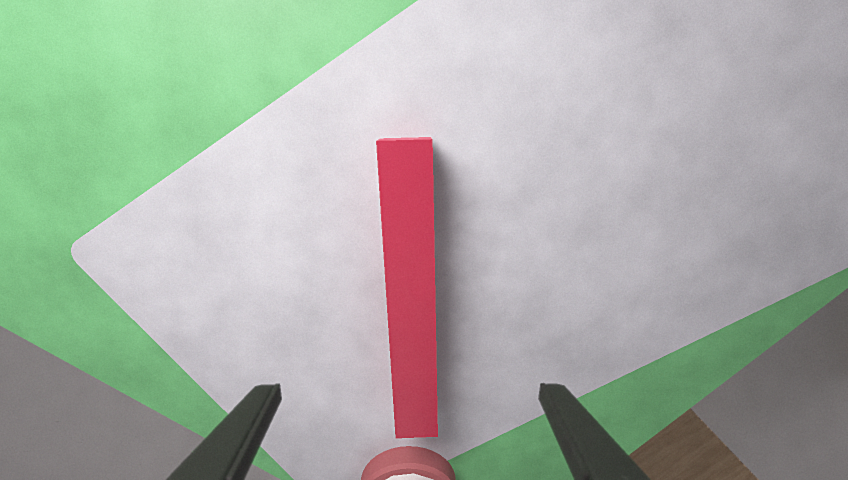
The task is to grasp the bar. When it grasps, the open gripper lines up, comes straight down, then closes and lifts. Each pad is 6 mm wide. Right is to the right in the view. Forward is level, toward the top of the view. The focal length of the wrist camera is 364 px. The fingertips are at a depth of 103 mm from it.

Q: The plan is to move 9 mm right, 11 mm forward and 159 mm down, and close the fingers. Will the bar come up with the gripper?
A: Yes.

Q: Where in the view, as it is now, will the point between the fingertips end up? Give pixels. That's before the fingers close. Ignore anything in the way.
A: [426, 214]
